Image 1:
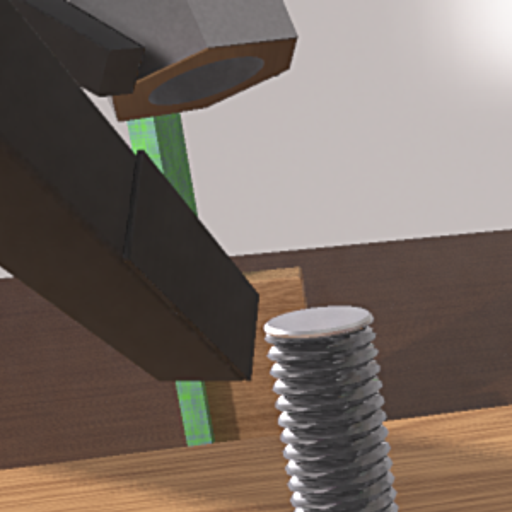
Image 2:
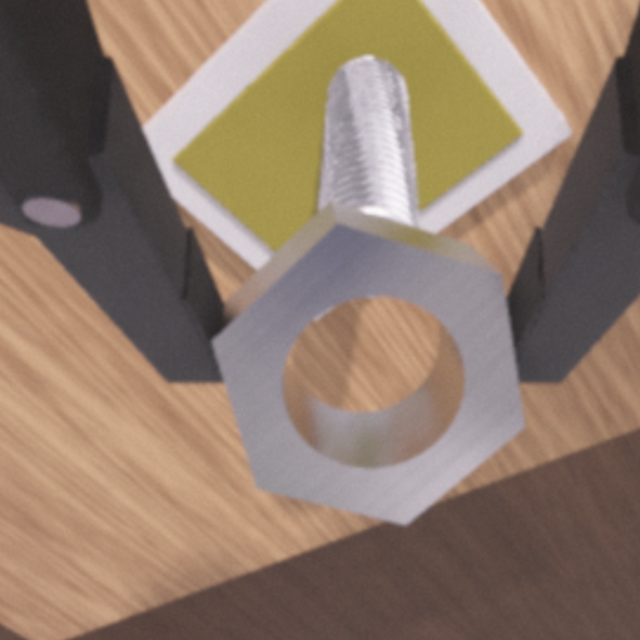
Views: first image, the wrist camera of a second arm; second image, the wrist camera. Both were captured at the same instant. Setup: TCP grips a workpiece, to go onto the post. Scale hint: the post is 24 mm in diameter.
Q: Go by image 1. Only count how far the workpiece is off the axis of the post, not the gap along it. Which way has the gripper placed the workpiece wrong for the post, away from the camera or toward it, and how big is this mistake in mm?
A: Away from the camera, 8.9 mm.
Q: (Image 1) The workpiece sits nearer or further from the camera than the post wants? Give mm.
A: Further, 8.9 mm.
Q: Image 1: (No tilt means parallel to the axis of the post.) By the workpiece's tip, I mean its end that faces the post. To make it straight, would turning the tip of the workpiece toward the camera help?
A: No
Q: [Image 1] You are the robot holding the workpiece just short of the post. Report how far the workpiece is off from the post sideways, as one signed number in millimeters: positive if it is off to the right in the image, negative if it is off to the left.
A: -15.2 mm
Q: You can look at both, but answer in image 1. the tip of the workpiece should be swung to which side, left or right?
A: left
